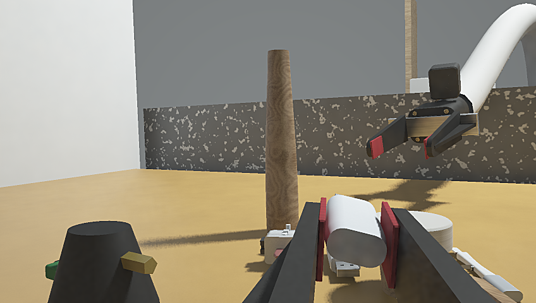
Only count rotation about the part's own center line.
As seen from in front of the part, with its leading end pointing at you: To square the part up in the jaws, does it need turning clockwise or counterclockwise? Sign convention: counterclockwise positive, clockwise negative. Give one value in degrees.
-10
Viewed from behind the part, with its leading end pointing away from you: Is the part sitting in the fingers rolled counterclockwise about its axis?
no
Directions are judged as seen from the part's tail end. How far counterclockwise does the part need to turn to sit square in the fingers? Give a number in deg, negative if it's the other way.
10
